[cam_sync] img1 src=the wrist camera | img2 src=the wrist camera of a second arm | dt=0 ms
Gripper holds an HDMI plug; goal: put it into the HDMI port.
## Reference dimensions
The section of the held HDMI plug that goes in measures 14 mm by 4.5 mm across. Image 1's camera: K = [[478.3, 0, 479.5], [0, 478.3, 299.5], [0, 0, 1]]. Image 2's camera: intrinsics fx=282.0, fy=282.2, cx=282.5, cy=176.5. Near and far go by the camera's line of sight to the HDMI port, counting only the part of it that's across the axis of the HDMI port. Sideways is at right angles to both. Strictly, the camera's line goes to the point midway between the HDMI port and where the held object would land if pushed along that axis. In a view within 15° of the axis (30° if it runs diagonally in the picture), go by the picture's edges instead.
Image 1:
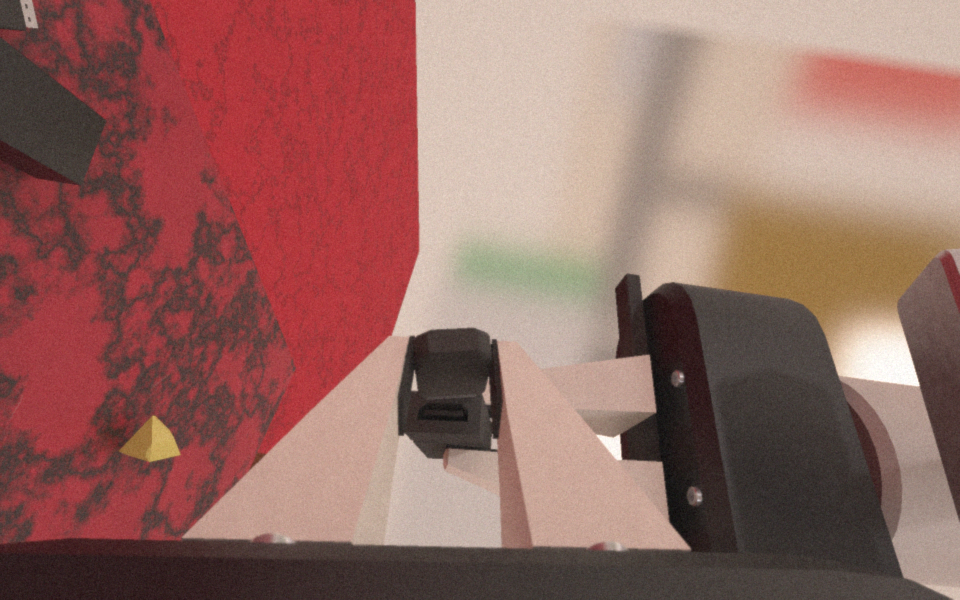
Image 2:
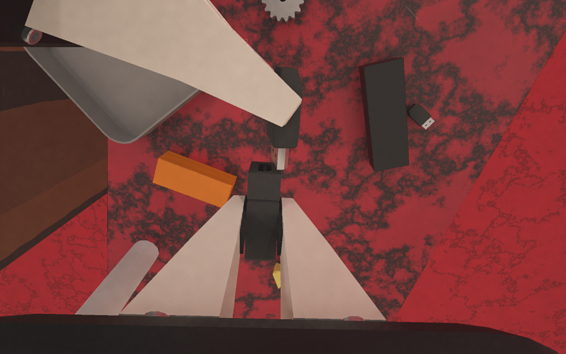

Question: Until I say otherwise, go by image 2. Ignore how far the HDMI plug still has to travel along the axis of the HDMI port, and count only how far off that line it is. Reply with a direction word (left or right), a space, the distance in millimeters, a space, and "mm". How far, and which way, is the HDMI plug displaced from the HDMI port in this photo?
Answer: right 5.6 mm
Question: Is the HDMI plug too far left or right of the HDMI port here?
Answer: right
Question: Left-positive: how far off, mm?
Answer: -5.6 mm
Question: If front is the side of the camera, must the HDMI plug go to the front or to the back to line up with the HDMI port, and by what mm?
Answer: To the back, 1.9 mm.
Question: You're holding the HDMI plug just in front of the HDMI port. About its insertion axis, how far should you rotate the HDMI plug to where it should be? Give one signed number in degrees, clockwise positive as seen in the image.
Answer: +9°
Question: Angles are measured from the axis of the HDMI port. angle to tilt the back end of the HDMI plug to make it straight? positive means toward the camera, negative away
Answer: -10°
